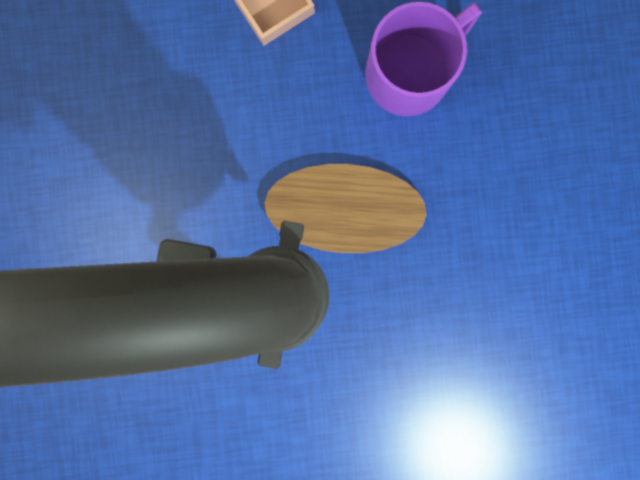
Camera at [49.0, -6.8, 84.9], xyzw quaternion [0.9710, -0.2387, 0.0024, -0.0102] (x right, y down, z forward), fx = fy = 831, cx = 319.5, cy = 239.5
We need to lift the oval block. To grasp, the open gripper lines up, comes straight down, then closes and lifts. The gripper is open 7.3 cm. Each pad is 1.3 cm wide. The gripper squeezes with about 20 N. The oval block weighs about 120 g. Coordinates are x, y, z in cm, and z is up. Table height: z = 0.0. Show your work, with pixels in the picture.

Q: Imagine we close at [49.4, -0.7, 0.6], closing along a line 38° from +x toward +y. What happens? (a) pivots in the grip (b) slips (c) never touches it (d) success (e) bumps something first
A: Open fingertips: [280, 235] and [310, 170]
Their height above the table: 0.6 cm
Way in: a finger hits the oval block at [318, 166].
Answer: e
